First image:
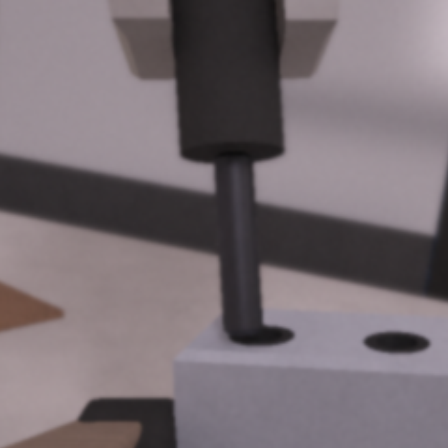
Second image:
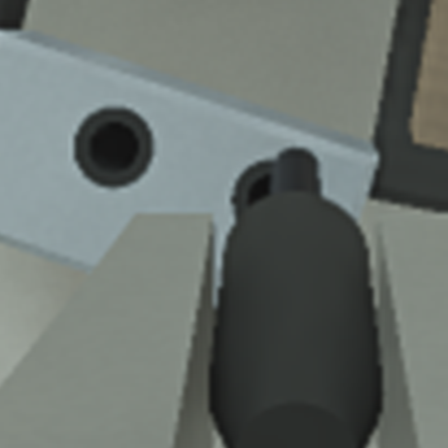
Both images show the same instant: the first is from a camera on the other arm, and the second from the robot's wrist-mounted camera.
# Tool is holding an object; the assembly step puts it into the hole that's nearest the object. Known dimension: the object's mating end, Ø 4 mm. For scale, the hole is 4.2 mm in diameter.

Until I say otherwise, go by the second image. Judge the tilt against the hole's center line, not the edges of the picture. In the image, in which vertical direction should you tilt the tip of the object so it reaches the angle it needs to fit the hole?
Down

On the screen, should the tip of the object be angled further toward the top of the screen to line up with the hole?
No

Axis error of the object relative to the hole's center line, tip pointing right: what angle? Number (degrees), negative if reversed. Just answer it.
-1

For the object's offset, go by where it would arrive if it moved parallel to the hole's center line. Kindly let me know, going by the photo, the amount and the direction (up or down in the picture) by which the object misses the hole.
Up, 2.8 mm

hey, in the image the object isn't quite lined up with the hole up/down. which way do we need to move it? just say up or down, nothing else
down
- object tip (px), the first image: (243, 335)
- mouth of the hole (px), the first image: (261, 335)
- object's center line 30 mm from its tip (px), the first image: (225, 36)
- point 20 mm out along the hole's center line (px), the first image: (258, 138)
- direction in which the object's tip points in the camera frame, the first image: [0.07, 1.00, -0.06]
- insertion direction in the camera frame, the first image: [-0.01, 0.98, 0.22]
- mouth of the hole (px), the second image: (272, 200)
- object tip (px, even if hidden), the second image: (295, 167)
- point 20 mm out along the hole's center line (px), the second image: (260, 230)
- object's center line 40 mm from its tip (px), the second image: (295, 430)
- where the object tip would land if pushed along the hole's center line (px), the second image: (296, 166)
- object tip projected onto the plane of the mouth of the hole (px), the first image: (244, 345)

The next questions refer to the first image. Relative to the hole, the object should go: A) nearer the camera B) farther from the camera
B

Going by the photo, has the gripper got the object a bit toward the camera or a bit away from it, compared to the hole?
A bit toward the camera, 2.9 mm.
